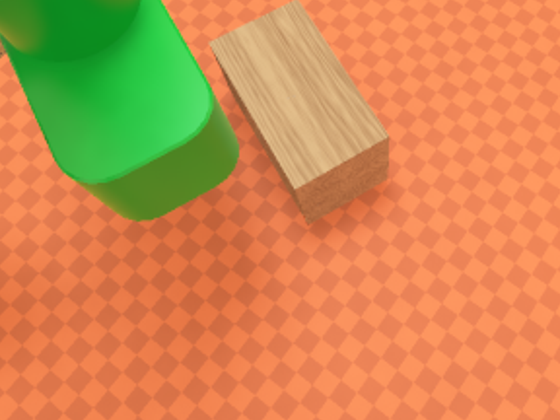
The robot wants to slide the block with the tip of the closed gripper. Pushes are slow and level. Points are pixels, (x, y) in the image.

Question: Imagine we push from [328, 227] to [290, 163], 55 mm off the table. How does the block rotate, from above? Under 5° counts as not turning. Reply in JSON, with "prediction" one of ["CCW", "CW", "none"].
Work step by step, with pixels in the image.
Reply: In the image, it goes mostly up.
The center of mass is at [302, 114]. Projected to the push's height, it's at [297, 92].
The push's line passes left of the center of mass.
Pushing up, left of the center of mass, turns it clockwise.
Answer: {"prediction": "CW"}
